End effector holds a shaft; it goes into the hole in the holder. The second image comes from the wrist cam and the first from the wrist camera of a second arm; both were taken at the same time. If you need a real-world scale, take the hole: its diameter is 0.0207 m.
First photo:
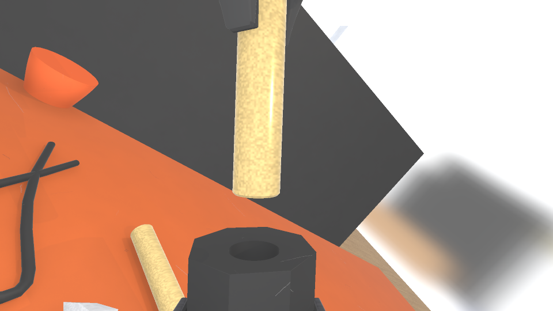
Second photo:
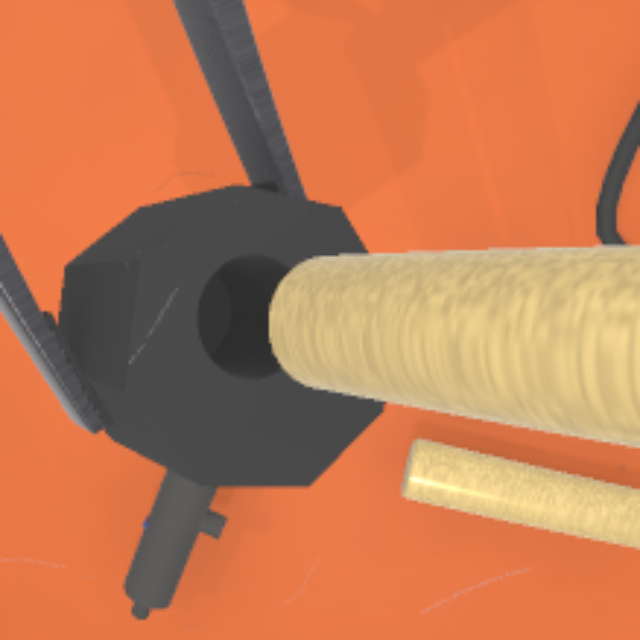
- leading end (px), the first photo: (256, 194)
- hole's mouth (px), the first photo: (254, 249)
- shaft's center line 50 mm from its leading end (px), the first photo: (260, 69)
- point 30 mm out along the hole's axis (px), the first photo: (256, 175)
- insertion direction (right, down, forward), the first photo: [-0.04, 1.00, 0.02]
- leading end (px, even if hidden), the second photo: (324, 322)
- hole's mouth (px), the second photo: (254, 317)
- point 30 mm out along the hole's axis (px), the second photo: (351, 324)
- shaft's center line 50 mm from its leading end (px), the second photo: (584, 341)
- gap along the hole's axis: 22.6 mm
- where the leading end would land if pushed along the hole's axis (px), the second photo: (254, 317)
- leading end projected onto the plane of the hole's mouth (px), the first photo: (254, 249)
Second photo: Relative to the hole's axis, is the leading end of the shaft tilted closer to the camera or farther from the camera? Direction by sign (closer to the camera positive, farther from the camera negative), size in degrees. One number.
0
